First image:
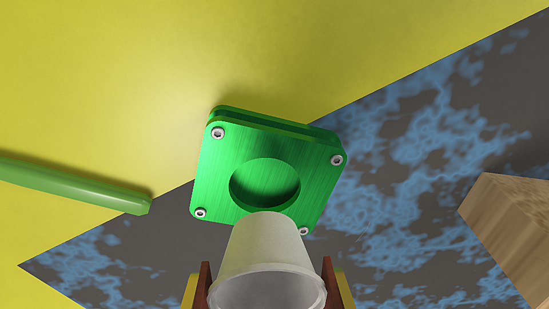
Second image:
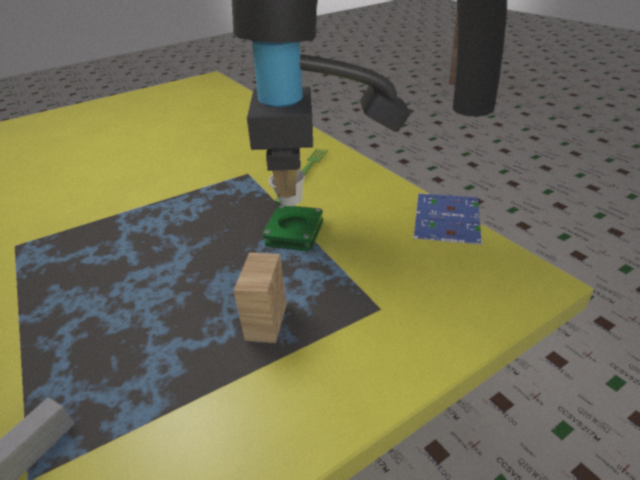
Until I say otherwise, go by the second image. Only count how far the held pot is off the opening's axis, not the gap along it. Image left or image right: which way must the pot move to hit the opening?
Image left

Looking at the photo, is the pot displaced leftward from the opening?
No

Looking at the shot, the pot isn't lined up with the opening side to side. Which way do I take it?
Left

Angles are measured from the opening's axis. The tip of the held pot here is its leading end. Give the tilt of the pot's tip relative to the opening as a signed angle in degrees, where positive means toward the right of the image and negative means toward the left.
+5.0°

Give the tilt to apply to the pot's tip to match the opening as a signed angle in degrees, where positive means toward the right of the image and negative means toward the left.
-5.0°

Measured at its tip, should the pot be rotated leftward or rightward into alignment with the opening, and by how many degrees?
Leftward, 5.0°
